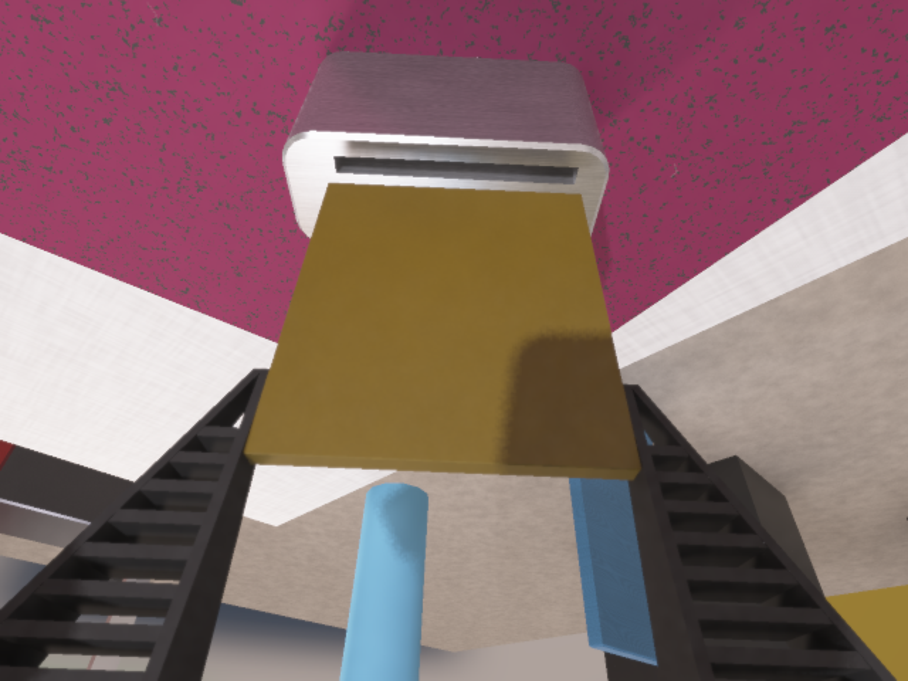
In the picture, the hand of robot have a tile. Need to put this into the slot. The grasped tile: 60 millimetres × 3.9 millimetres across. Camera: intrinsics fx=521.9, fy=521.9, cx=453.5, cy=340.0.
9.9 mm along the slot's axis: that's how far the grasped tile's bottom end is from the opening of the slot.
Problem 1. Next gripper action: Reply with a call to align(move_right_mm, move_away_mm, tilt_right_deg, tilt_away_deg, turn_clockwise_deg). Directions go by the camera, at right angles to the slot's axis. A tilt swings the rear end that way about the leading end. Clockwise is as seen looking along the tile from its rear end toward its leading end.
align(0.0, -0.3, 0, 0, 0)
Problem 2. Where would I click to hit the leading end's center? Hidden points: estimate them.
(454, 194)
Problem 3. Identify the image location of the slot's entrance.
(455, 170)
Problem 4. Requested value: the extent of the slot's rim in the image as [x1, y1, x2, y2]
[333, 155, 578, 184]
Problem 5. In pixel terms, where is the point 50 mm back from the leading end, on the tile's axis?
(447, 359)
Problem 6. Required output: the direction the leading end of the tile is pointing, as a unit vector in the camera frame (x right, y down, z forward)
[0.03, -0.77, 0.64]
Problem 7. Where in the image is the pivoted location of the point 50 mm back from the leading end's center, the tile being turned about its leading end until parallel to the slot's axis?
(447, 359)
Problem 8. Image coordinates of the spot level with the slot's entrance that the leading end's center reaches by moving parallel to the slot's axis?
(455, 171)
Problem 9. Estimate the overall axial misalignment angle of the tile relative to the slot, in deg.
0 degrees
